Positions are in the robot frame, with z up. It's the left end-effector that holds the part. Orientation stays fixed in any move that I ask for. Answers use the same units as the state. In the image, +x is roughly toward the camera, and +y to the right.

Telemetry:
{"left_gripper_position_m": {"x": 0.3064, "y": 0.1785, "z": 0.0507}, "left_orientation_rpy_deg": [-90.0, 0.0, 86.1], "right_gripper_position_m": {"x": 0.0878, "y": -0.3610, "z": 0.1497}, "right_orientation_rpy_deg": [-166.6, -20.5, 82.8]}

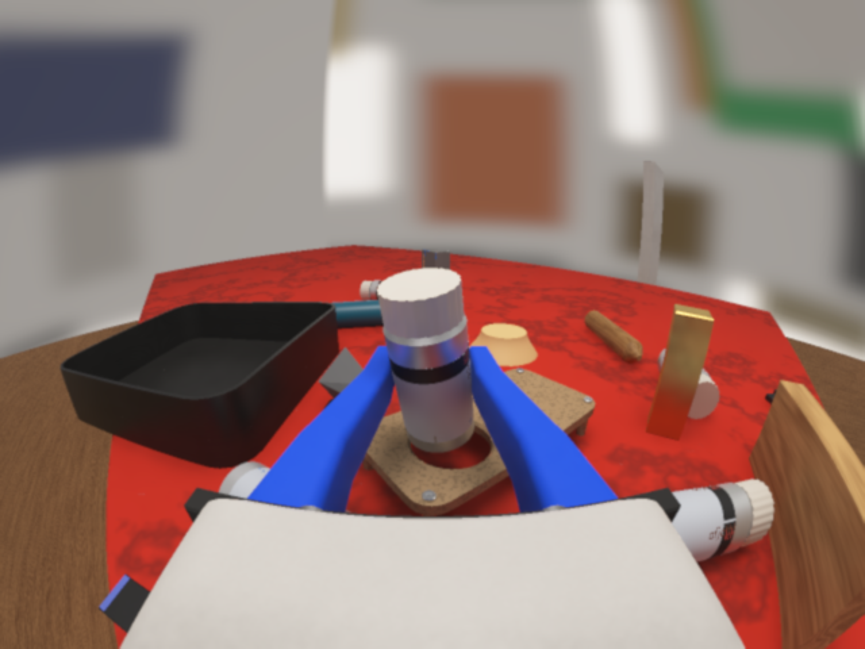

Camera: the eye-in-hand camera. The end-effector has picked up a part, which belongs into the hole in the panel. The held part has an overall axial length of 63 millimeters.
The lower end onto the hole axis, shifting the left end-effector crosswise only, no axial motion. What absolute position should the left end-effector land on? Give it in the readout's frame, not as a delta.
{"x": 0.3086, "y": 0.1828, "z": 0.0507}
